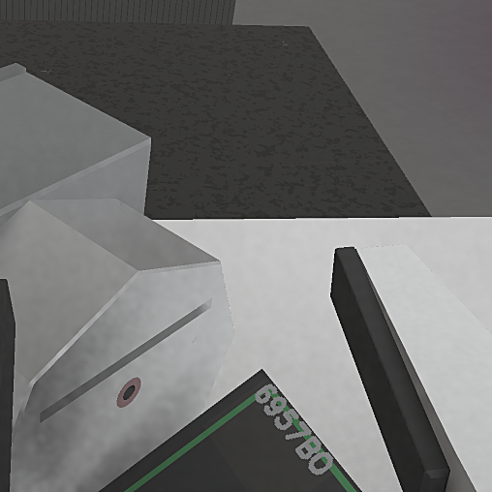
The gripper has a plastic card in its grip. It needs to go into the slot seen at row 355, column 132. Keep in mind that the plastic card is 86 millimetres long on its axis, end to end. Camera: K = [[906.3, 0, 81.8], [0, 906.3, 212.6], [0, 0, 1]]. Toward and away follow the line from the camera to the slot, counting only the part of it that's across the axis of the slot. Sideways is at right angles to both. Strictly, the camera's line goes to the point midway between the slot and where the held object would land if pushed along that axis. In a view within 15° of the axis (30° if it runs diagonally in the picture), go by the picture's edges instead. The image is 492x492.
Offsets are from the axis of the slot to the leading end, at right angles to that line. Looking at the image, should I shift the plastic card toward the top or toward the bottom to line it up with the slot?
Shift it toward the top of the image.
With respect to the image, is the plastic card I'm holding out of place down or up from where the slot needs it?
down
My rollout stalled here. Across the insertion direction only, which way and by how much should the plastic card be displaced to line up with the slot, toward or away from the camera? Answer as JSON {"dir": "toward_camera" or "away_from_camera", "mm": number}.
{"dir": "toward_camera", "mm": 13}
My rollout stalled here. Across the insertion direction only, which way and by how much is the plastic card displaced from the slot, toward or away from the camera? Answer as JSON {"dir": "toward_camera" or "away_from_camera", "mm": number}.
{"dir": "away_from_camera", "mm": 13}
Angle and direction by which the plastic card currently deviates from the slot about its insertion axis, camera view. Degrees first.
33° counterclockwise
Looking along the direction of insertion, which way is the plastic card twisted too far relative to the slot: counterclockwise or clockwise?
counterclockwise
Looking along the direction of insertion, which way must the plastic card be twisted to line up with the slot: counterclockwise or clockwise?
clockwise
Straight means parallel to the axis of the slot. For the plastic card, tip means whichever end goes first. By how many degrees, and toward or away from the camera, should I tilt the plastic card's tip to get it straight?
13 degrees, toward the camera.
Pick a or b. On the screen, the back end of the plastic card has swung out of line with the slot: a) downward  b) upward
a
